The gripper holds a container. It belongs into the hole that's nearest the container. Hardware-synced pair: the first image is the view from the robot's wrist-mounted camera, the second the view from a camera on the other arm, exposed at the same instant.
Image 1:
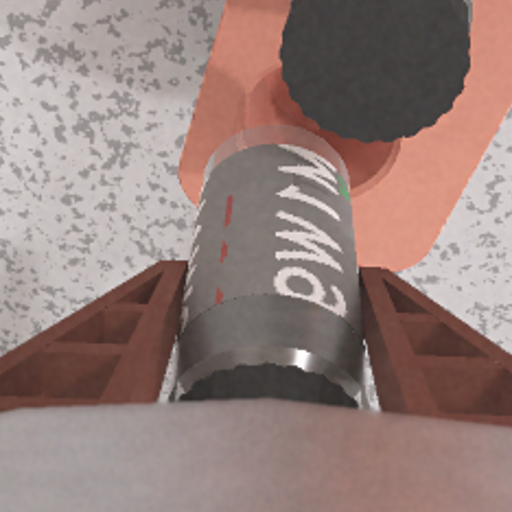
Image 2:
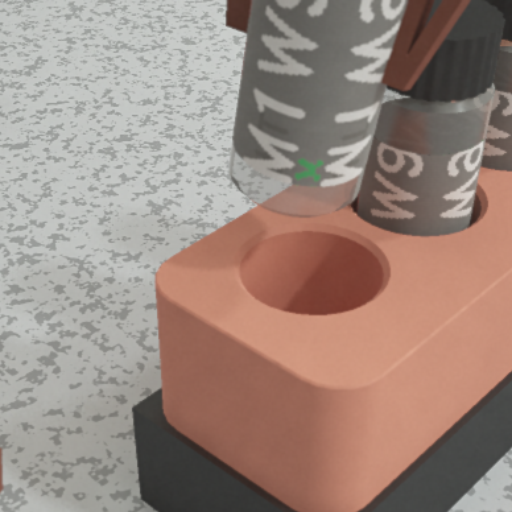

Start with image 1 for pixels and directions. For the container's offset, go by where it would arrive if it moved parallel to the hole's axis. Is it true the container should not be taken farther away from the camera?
Yes
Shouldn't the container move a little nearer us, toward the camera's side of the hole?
Yes
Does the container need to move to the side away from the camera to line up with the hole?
No
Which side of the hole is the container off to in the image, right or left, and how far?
Left, 4.8 mm
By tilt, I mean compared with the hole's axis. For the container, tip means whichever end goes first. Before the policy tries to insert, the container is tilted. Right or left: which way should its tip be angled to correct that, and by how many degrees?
Right, 8 degrees
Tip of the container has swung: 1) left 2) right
1
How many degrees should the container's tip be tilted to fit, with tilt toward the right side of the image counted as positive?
8°
